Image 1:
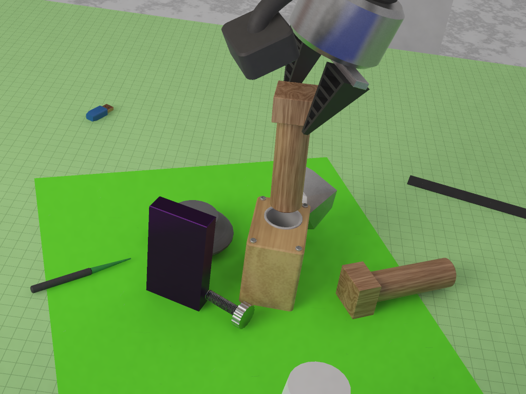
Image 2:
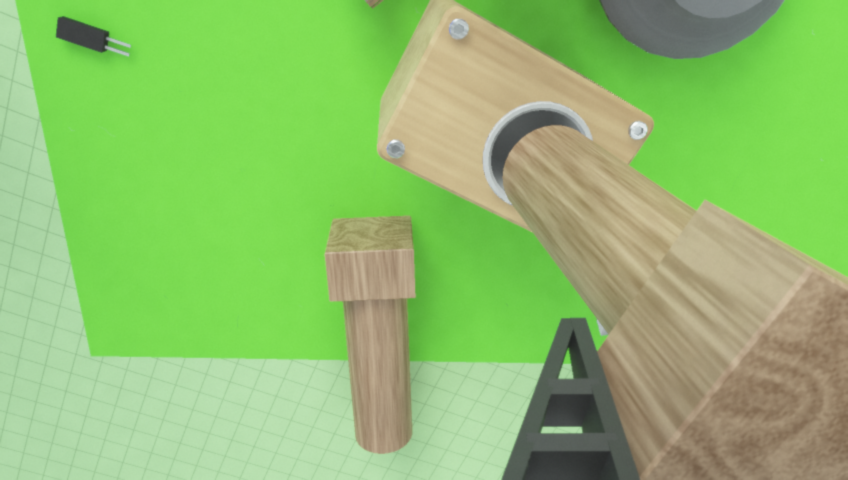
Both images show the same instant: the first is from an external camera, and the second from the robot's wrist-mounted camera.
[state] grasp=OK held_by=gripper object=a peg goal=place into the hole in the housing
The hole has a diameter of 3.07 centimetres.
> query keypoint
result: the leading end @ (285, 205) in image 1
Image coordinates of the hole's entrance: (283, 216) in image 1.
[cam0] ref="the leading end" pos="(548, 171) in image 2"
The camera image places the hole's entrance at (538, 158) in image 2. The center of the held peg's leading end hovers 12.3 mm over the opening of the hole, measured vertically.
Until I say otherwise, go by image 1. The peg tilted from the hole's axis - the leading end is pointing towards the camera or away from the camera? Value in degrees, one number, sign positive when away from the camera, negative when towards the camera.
-3
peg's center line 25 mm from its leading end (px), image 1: (287, 181)
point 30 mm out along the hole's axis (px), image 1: (287, 189)
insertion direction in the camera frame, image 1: [-0.12, 0.81, 0.58]
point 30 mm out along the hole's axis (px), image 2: (562, 191)
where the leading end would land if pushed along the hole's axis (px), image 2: (539, 159)
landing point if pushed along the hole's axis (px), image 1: (283, 216)
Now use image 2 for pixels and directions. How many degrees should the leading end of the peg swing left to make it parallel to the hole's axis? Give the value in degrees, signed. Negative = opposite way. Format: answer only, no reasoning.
-5
